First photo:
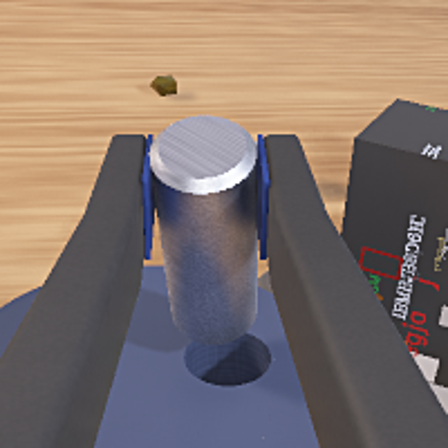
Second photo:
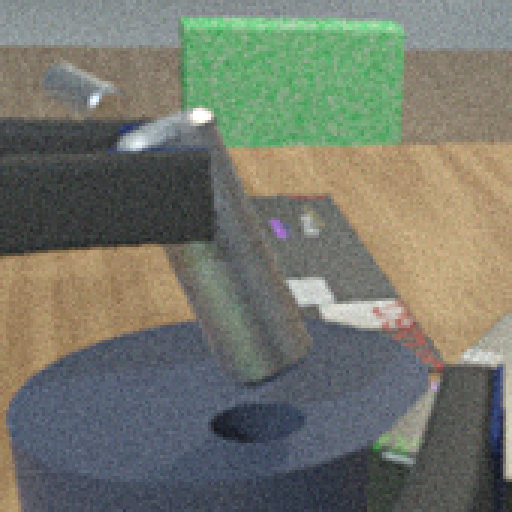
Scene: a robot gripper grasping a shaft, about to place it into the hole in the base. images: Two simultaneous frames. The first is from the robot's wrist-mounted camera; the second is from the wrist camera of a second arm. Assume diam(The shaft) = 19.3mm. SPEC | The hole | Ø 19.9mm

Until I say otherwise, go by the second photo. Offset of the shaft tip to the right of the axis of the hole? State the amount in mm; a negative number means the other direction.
4

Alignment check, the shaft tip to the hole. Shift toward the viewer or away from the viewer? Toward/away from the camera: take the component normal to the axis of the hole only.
toward

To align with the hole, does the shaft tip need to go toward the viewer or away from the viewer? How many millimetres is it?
toward, 3 mm

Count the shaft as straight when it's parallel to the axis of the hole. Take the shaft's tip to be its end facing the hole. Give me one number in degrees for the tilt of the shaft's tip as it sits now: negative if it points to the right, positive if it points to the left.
-19°
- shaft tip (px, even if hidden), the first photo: [214, 312]
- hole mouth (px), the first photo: [227, 357]
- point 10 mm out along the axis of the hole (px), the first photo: [228, 323]
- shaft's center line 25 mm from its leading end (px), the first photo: [209, 244]
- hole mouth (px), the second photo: [258, 421]
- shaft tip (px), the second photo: [272, 368]
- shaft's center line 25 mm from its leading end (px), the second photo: [222, 258]
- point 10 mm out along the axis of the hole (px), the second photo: [254, 376]
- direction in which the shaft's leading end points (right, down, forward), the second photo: [0.32, 0.88, 0.35]
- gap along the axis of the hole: 10 mm
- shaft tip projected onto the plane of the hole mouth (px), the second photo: [275, 413]
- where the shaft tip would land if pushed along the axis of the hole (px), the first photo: [214, 347]

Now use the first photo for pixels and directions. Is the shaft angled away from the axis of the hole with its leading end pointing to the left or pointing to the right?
right

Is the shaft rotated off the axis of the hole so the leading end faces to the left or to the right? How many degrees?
right, 2°
